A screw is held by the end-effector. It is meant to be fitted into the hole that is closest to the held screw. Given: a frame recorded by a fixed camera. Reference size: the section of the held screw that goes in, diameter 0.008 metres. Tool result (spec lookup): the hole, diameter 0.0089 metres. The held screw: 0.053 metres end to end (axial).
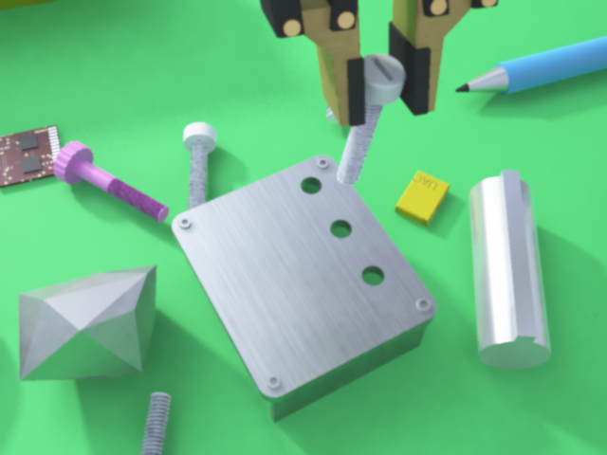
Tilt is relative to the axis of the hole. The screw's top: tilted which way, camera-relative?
Away from the camera.
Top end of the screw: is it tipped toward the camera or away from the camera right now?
away
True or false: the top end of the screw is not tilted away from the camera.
False
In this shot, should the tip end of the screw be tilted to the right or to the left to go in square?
It should be tilted to the right.
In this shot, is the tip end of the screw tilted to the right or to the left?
It's tilted to the left.
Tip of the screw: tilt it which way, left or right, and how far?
7.2° to the right
